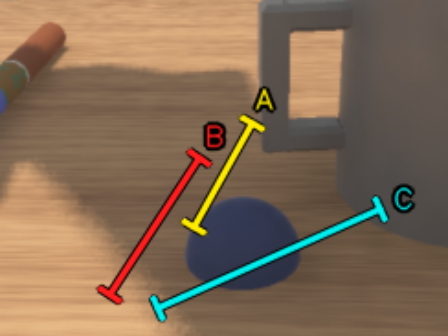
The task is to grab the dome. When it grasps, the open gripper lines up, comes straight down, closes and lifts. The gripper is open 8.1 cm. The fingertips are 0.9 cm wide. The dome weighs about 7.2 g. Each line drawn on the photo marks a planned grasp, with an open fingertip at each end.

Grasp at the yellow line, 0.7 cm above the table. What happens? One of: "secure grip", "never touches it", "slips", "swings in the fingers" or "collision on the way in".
collision on the way in
